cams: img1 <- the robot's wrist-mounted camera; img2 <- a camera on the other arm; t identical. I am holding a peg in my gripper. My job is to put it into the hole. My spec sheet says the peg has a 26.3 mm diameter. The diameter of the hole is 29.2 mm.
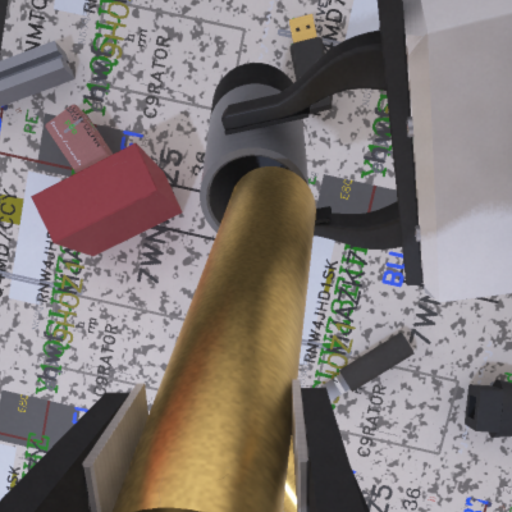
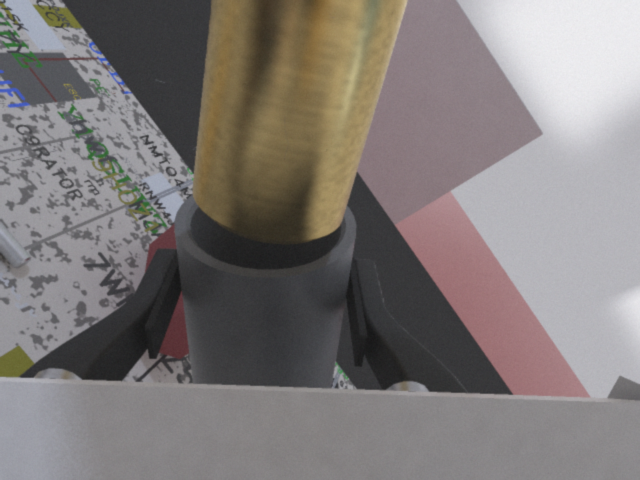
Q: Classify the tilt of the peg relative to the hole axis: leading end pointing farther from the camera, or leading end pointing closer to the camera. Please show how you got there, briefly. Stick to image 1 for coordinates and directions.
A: If it were straight, the peg would be seen about 32° from end-on
It's seen about 25° from end-on
Its tail end leans 32 - 25 = 7° closer to the camera, so its leading end points farther from the camera
=> Farther
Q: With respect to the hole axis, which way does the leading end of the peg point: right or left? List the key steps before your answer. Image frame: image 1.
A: Leading end at [273, 206]
50 mm back along its center line: [252, 296]
If it were straight, that would be at [275, 317]
The difference has a component of 23.2 px left
At about 4.06 px/mm, that's 23.2 / 4.06 = 5.7 mm
Its tail end leans asin(5.7 / 50) = 7° that way, so its leading end points right
=> Right
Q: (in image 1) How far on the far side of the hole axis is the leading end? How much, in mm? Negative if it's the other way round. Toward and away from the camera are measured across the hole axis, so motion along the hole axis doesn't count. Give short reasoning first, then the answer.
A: Image 1: leading end at [273, 206], hole at [255, 201]
Image 2: leading end at [268, 208], hole at [267, 218]
Let g be the gap along the axis, d the offset away from image 1's camera, and s the offset to the right in image 1
s ≈ 5.8 mm
In image 1 it looks 1.3 mm out along the axis: 0.52 g + 0.85 d - 0.03 s = 1.3
In image 2 it looks 1.7 mm out along the axis: 0.83 g + 0.18 d - 0.53 s = 1.7
Solving: g = 6.2 mm, d = -2.1 mm
=> -2.1
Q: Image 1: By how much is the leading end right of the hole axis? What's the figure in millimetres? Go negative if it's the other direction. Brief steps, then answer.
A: Leading end at [273, 206], hole at [255, 201]
Gap along the axis ≈ 6.2 mm
Pushed straight in, it lands at [273, 195]
Its miss has a component of 18.3 px right
Scale that way ≈ 3.17 px/mm
Offset = 18.3 / 3.17 = 5.8 mm
=> 5.8
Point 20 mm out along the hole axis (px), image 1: [254, 238]
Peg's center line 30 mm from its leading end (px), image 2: [304, 28]
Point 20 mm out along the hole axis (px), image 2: [269, 120]
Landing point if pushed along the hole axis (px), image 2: [267, 237]
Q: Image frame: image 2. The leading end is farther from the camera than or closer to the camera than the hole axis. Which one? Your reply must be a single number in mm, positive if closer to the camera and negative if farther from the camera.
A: 6.1
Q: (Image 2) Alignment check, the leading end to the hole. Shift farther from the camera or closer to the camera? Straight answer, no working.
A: Farther
